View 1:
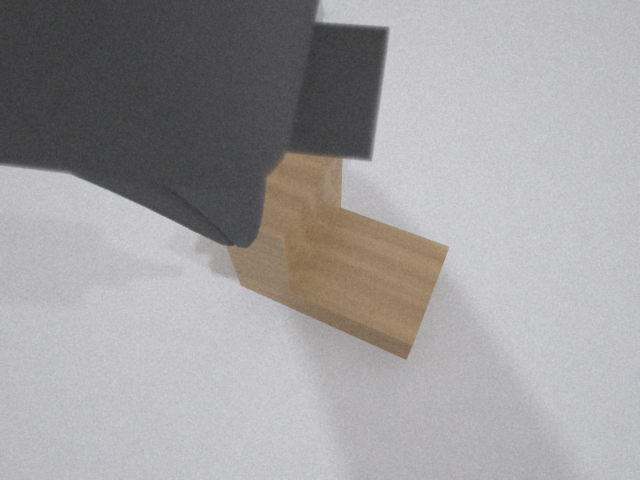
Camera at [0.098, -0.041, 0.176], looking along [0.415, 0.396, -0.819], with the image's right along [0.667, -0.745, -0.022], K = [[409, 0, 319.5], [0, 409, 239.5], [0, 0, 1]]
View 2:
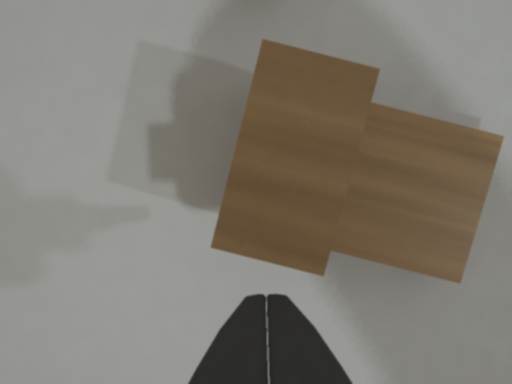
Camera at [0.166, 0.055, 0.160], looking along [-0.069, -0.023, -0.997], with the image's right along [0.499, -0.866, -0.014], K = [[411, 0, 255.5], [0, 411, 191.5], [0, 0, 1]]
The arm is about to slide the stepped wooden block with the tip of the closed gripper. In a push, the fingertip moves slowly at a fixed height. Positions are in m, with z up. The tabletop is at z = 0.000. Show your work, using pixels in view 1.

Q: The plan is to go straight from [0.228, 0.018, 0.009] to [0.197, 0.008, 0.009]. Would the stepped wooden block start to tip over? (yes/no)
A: Center of mass: [318, 242]
Path: [409, 210] to [389, 257]
The push is 0.009 m up, and the edge of the base is 0.031 m past the center of mass.
Tipping takes table friction over about 3.4, and most tables have less.
Answer: no
